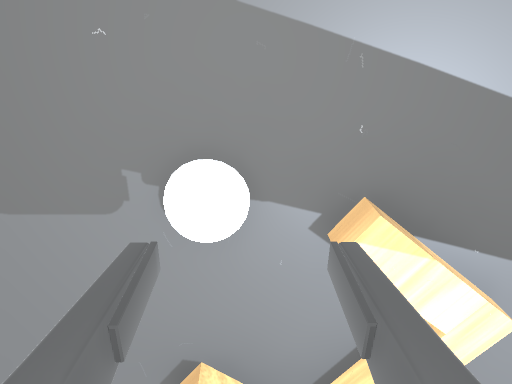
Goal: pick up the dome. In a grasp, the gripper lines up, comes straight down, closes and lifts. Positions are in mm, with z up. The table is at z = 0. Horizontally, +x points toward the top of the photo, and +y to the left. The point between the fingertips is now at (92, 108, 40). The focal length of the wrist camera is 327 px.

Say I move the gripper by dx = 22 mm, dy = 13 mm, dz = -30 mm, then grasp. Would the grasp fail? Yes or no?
Yes
